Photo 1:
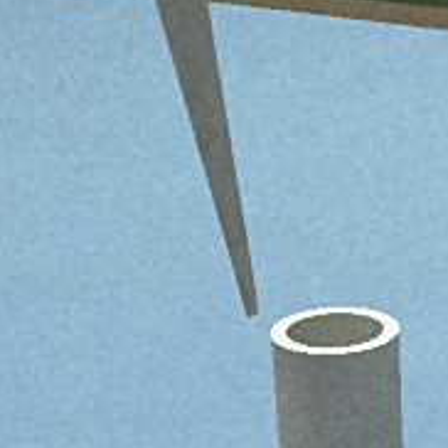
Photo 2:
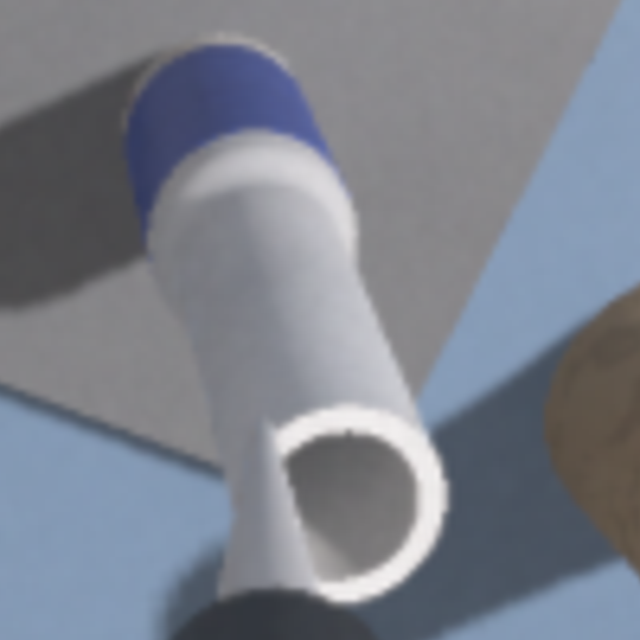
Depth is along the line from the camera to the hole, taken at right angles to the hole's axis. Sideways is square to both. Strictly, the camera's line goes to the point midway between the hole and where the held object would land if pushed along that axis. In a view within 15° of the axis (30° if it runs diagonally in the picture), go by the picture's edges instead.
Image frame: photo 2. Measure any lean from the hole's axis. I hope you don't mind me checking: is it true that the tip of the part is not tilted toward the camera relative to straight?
Yes
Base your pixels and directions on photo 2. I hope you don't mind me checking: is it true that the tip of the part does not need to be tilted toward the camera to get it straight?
No
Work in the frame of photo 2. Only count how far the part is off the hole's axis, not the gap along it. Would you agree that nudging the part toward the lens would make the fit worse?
Yes
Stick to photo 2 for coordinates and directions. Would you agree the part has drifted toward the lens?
Yes
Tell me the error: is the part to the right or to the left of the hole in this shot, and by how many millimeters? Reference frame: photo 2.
To the left, 3 millimeters
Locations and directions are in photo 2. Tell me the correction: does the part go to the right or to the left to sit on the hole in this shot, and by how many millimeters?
To the right, 3 millimeters
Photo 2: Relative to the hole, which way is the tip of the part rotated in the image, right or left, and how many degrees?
Right, 3 degrees
